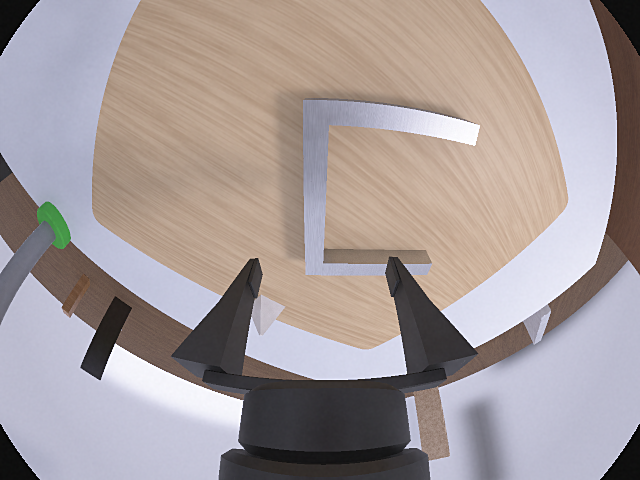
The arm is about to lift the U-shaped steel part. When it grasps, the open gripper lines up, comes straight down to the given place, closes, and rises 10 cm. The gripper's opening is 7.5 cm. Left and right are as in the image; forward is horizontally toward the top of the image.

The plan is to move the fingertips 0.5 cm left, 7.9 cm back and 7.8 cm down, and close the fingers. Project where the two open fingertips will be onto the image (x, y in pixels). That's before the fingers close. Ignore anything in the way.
[282, 265] and [352, 265]

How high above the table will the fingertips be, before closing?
0.5 cm

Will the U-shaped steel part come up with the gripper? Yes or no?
No

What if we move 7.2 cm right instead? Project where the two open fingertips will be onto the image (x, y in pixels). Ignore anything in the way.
[381, 266] and [481, 261]

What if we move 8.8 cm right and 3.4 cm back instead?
[393, 299] and [477, 290]

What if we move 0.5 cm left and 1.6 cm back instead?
[258, 283] and [374, 282]

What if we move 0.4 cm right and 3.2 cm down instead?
[275, 233] and [382, 231]
